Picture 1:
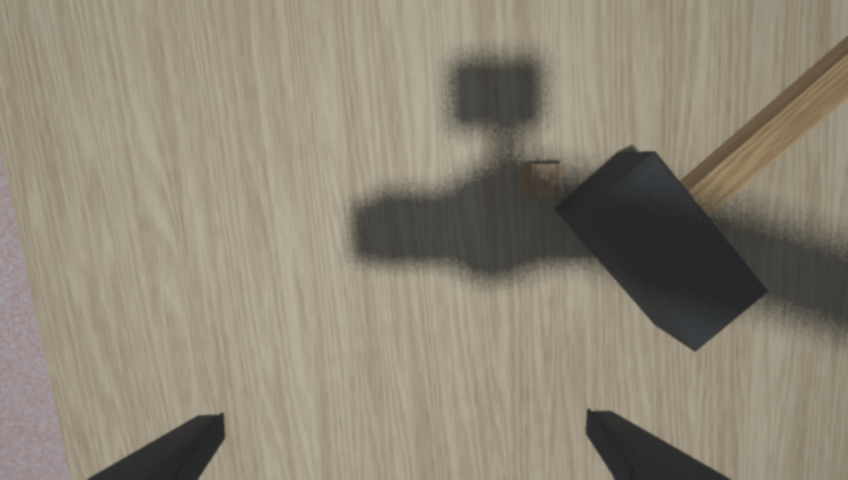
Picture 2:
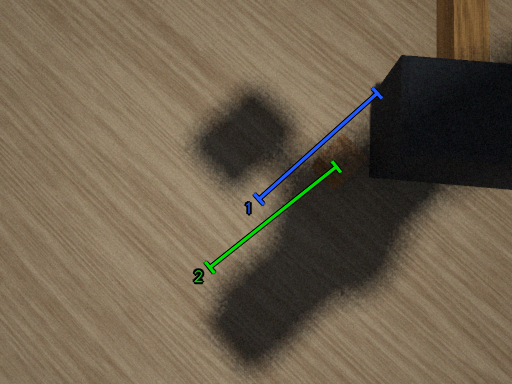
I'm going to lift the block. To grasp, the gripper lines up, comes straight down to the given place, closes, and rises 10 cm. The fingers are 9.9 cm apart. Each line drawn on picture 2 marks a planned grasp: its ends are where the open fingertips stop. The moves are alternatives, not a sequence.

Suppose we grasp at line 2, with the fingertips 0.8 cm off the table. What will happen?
A finger hits the block on the way in.

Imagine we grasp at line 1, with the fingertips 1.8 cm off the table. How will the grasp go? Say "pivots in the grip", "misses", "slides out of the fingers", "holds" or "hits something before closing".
hits something before closing

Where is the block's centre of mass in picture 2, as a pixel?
[338, 163]
